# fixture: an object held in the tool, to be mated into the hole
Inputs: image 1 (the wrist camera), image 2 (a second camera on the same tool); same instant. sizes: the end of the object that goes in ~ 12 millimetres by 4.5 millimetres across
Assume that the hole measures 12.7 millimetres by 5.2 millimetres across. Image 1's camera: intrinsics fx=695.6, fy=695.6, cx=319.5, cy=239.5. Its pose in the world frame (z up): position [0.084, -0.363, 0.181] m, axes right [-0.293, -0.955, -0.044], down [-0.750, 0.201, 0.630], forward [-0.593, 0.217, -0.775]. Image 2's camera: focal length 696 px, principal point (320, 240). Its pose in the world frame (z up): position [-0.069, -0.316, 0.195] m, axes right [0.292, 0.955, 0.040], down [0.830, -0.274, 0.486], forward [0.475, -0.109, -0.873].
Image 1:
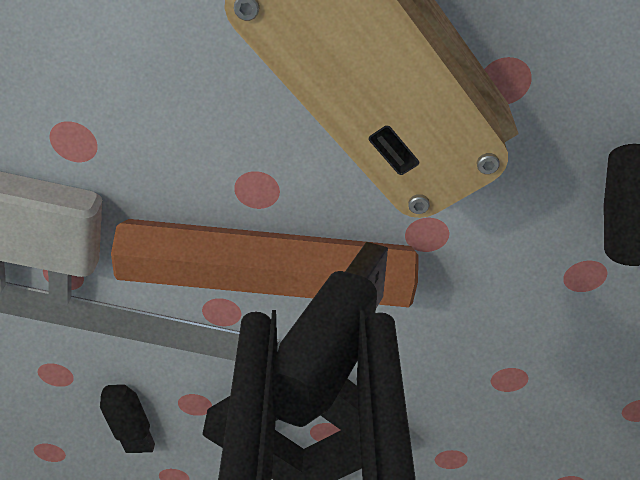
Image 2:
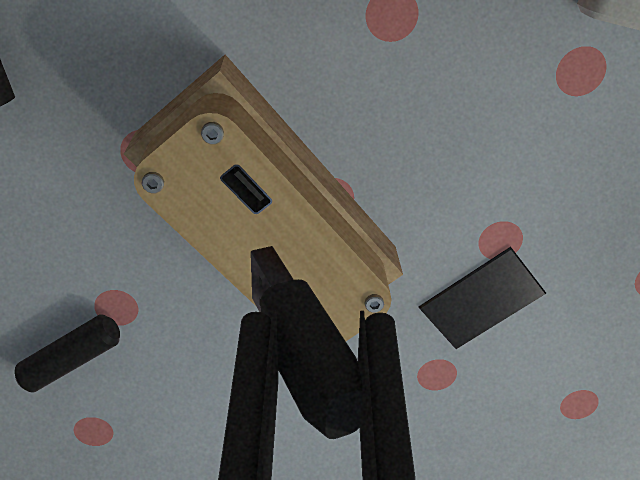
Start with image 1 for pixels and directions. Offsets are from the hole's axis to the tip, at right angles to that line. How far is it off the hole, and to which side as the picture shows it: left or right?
5 mm to the left

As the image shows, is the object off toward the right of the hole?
No

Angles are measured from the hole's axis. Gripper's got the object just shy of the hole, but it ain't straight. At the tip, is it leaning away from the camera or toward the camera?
Away

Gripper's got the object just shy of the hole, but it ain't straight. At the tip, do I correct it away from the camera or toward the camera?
Toward

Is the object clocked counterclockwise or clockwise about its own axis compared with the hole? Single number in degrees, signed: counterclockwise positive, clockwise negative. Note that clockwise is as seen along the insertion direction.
-39

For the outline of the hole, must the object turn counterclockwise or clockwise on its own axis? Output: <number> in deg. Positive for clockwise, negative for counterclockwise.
-39

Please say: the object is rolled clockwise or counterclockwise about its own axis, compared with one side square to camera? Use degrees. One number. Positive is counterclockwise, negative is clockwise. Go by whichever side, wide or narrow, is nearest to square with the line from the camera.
23

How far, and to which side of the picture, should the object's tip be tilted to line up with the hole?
20° to the left

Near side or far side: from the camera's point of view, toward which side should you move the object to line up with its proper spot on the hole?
Near side

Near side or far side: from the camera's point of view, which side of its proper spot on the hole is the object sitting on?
Far side
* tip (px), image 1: (374, 269)
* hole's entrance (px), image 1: (394, 150)
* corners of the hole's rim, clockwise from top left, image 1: (369, 138), (387, 126), (418, 163), (400, 174)
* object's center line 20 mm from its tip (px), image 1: (335, 330)
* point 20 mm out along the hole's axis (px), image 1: (397, 200)
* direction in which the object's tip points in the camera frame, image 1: [0.40, -0.49, 0.78]
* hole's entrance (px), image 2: (246, 189)
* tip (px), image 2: (261, 272)
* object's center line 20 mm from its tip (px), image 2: (300, 339)
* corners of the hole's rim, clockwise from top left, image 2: (220, 177), (236, 165), (271, 201), (255, 213)
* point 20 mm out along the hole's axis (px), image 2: (241, 228)
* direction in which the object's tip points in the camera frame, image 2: [-0.40, -0.54, 0.74]
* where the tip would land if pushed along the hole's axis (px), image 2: (267, 184)
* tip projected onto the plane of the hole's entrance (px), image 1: (371, 155)
